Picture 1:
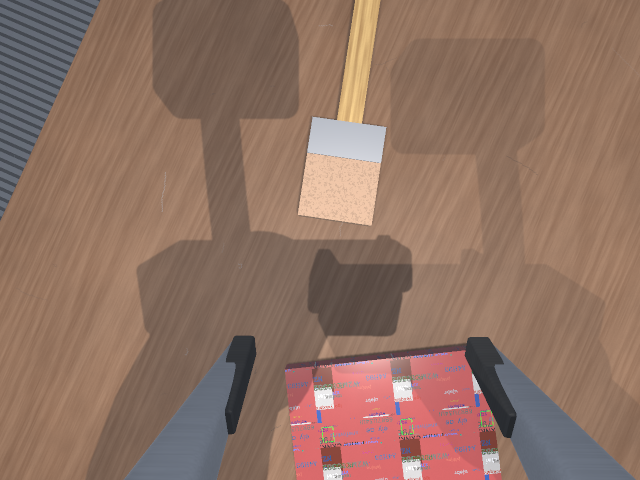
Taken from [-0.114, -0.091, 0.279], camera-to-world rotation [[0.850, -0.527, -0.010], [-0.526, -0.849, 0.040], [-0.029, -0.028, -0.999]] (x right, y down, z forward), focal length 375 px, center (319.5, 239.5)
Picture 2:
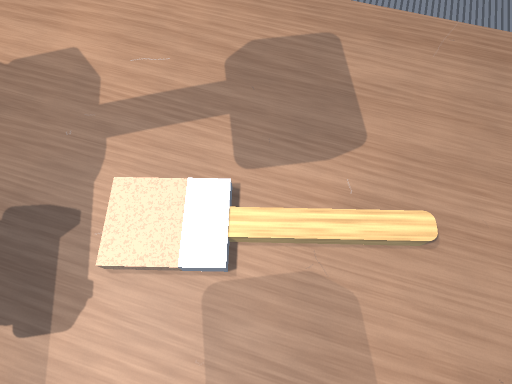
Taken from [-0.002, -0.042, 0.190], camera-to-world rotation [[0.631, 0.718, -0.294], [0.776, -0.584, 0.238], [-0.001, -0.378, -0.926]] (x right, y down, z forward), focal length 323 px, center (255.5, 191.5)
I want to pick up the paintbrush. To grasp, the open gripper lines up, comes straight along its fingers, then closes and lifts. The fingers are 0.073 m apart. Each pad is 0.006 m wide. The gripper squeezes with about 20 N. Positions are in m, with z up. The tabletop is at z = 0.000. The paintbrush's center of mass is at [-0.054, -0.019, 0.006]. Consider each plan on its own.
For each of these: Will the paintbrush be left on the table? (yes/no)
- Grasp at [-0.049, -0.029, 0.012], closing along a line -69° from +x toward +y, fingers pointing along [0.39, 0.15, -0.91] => yes
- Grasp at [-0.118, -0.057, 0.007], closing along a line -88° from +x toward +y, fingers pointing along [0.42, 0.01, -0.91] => yes
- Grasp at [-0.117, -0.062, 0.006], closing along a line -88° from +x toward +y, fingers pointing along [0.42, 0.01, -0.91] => yes
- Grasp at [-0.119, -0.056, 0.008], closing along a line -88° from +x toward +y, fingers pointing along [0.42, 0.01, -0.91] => yes
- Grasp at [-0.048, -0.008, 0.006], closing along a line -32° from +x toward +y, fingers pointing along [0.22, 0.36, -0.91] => no
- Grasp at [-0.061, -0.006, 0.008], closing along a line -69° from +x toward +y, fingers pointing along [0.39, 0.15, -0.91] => yes
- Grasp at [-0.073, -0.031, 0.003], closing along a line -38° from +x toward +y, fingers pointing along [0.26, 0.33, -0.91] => no
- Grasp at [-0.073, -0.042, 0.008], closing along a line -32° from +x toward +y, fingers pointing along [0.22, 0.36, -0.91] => no
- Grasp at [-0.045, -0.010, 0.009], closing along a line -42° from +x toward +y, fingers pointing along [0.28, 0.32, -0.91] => no
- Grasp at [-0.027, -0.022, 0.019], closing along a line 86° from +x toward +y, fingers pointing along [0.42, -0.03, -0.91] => yes
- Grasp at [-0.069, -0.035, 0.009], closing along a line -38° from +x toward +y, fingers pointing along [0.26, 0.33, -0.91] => no
